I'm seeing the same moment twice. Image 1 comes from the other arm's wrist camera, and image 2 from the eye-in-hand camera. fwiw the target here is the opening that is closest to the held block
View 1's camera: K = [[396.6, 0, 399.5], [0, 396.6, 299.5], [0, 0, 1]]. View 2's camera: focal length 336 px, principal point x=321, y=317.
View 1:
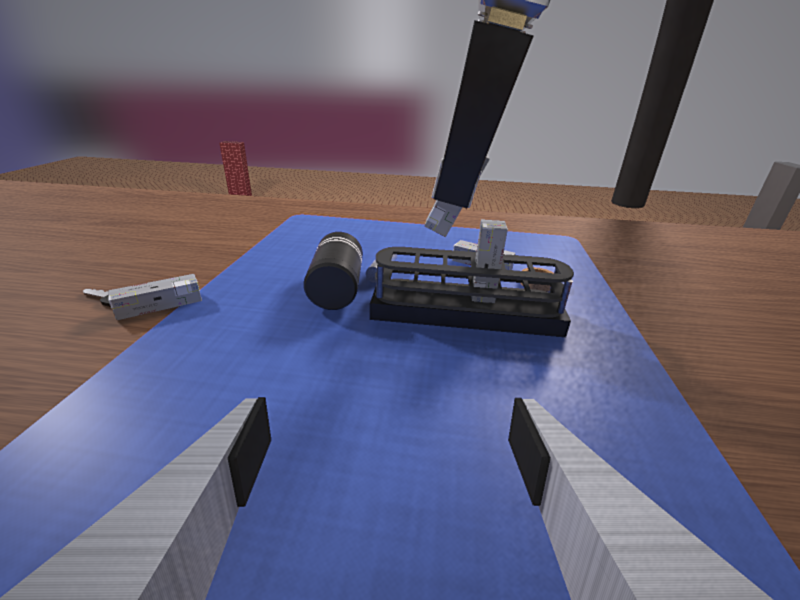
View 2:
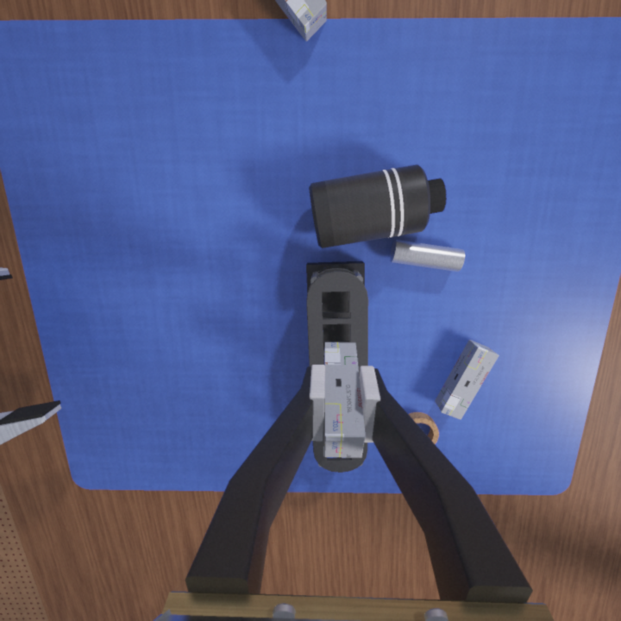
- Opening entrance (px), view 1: x=431, y=258
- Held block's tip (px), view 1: x=435, y=228
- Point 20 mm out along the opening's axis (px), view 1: x=433, y=232
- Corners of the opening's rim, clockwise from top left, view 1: x=420, y=253, x=443, y=255, x=442, y=264, x=418, y=262
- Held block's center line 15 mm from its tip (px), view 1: x=446, y=209
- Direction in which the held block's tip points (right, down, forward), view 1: [-0.42, 0.76, 0.50]
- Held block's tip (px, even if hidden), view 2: x=339, y=353
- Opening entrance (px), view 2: x=336, y=337
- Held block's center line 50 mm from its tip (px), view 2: x=343, y=432
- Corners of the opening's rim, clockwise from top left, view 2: x=322, y=324, x=350, y=323, x=350, y=349, x=323, y=350
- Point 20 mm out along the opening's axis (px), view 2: x=337, y=348
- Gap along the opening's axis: 0.0229 m
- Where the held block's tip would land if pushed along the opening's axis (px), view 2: x=338, y=339
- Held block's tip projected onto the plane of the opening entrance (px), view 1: x=433, y=258
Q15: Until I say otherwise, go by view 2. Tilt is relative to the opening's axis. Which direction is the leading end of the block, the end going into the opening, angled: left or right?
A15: right
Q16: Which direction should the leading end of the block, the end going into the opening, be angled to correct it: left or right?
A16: left
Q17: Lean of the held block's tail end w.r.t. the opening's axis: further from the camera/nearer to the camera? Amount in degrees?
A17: Further, 22.7°
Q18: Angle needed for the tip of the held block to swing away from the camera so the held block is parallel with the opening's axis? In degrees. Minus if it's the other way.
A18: 22.7
